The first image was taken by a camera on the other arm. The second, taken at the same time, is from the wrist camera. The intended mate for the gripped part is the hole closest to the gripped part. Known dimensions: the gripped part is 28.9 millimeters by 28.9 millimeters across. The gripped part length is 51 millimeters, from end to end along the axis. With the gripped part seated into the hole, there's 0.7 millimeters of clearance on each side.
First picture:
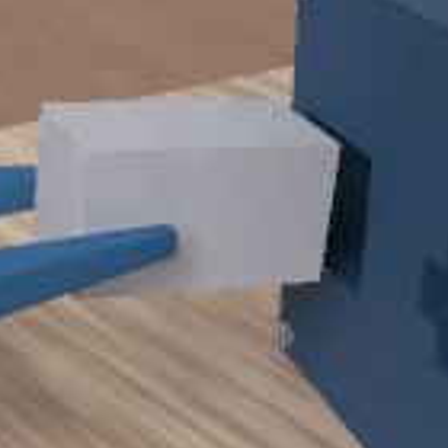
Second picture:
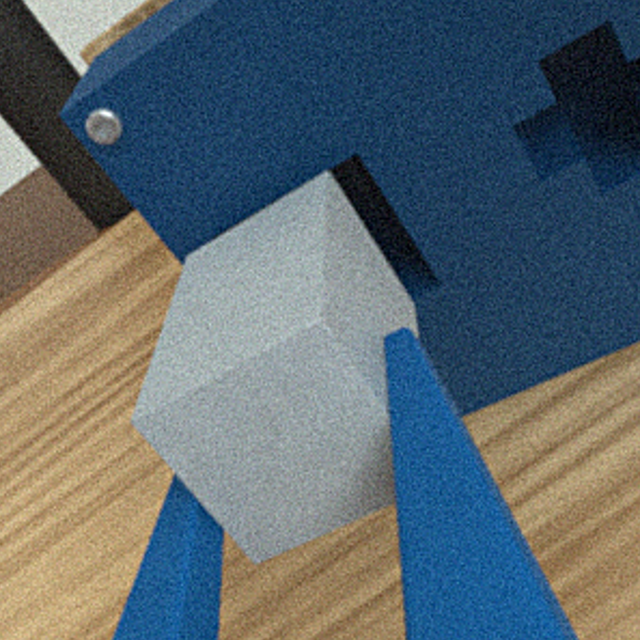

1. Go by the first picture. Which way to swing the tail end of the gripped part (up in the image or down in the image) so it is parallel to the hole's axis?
down

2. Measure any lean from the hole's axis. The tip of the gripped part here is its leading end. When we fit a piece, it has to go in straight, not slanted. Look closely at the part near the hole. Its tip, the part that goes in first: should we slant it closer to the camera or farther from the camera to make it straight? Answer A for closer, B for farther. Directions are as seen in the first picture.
A

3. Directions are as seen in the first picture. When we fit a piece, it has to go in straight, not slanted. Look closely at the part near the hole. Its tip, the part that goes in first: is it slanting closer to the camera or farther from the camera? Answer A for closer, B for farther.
B

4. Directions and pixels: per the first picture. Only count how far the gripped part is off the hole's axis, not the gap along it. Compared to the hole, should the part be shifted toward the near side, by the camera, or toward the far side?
Toward the near side, 2.3 mm.

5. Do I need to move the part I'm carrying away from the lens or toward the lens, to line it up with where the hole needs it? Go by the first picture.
I need to move it toward the lens.
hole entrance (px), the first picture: (332, 202)
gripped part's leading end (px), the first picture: (297, 187)
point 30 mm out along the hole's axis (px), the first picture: (194, 218)
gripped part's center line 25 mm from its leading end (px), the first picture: (184, 192)
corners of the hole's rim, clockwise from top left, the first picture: (307, 109), (371, 159), (359, 300), (298, 240)
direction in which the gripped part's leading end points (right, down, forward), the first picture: [0.92, -0.08, 0.38]
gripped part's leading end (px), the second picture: (301, 280)
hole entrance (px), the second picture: (327, 262)
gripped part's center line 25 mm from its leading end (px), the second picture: (294, 352)
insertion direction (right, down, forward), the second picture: [0.08, -0.64, 0.76]
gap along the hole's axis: 6.4 mm
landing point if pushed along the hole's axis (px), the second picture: (302, 261)
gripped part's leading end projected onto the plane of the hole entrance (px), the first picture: (326, 184)
